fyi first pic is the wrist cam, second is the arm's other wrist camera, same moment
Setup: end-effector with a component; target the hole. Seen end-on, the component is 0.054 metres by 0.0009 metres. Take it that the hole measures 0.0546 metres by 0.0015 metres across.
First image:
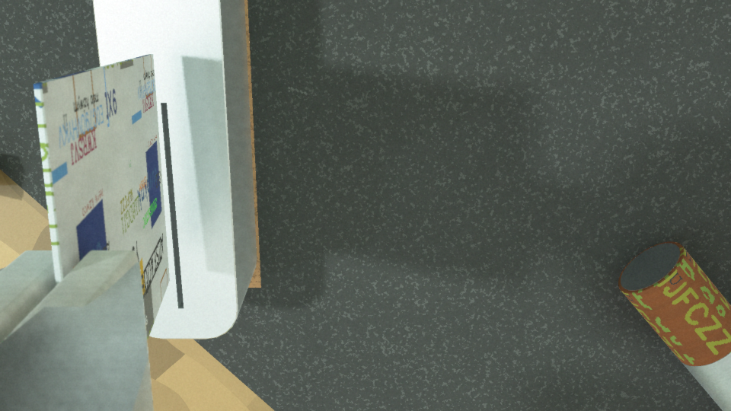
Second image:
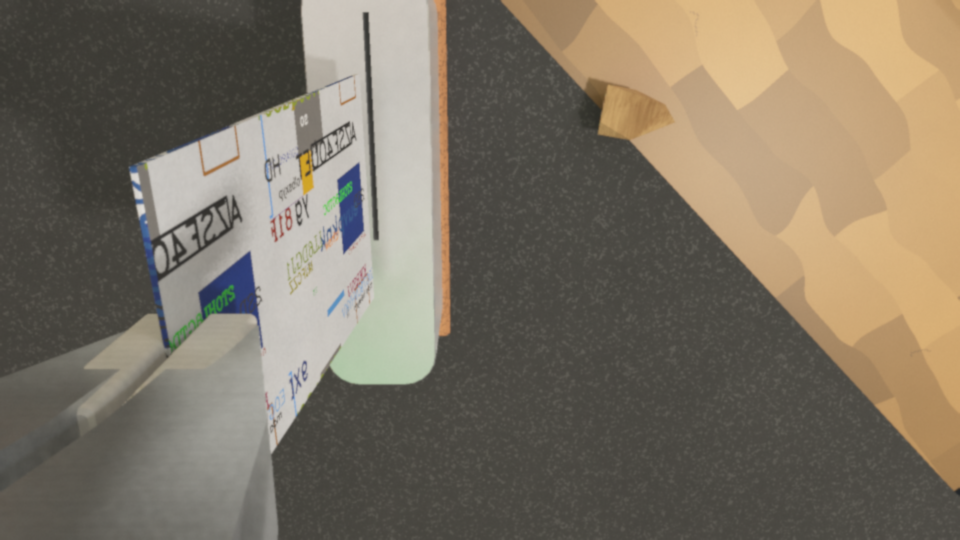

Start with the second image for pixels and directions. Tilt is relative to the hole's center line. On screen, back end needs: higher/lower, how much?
Higher, 4°

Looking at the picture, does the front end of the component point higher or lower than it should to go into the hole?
higher

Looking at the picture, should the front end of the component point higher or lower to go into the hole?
lower

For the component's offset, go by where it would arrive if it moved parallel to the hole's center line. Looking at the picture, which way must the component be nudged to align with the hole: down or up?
Up

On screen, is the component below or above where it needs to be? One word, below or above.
below

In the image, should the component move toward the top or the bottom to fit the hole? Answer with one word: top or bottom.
top

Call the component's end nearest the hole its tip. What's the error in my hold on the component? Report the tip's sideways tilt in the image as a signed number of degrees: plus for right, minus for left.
8°
